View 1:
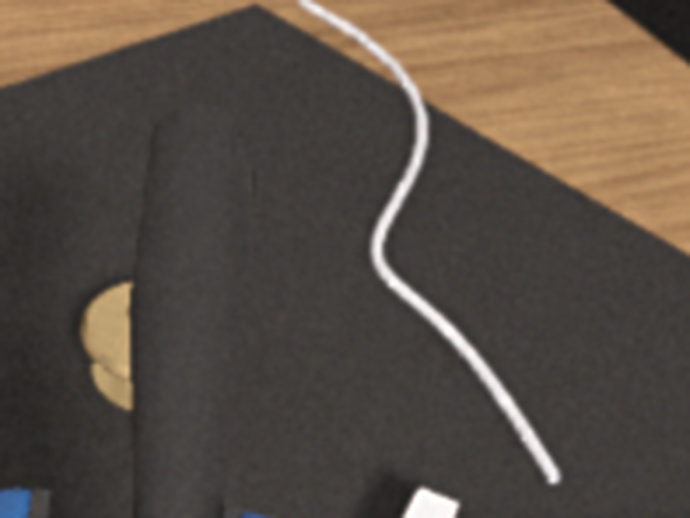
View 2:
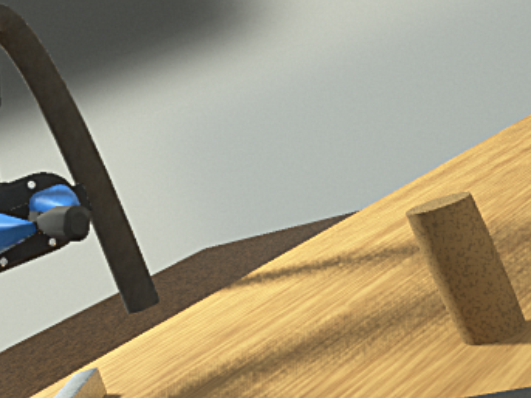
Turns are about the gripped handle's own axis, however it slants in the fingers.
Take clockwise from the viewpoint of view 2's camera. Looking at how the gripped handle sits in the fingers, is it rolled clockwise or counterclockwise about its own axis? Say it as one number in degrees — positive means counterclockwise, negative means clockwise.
-27

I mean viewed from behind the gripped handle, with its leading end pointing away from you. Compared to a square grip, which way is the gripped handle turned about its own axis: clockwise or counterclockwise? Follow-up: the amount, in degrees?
counterclockwise, 27°
